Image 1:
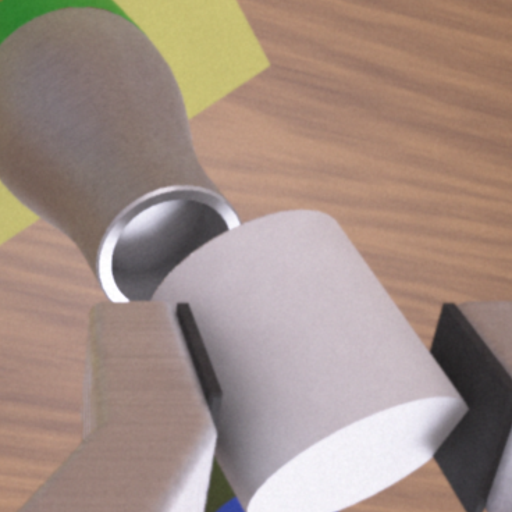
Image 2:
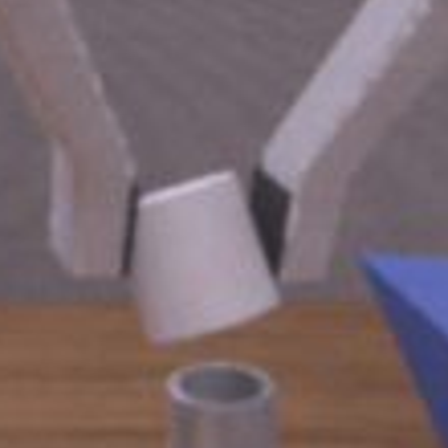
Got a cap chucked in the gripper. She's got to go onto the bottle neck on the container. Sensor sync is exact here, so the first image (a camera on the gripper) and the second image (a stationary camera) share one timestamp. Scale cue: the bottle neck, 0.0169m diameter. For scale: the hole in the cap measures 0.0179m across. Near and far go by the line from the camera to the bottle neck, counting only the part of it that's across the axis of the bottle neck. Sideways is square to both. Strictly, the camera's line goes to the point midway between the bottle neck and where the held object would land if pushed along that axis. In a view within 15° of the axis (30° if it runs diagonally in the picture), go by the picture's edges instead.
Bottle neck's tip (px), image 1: (171, 256)
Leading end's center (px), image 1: (241, 281)
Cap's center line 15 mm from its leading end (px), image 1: (318, 404)
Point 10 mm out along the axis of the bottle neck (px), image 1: (202, 302)
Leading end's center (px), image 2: (214, 323)
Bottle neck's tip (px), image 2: (221, 384)
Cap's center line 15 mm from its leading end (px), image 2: (184, 232)
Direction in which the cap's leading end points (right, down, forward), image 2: [0.31, 0.95, -0.08]
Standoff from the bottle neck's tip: 13 mm
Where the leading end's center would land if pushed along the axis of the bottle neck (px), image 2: (214, 396)
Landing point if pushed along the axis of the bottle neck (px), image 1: (198, 223)

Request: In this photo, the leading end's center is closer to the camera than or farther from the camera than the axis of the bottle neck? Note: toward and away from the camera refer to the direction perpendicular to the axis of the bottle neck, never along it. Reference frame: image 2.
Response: Closer

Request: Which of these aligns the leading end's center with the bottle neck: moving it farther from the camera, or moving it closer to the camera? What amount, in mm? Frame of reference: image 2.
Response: 5 mm farther

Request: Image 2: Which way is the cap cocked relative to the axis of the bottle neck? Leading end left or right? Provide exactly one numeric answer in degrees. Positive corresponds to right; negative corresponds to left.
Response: +19

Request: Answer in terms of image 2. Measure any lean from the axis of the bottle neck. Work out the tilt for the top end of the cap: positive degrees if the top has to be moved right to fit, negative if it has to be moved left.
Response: +19°

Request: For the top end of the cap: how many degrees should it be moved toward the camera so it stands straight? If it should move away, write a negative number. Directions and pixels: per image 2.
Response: +17°

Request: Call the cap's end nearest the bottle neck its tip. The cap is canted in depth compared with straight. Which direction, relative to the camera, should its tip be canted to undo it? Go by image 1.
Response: Away from the camera

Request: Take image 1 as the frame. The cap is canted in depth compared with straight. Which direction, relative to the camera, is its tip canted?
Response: Toward the camera
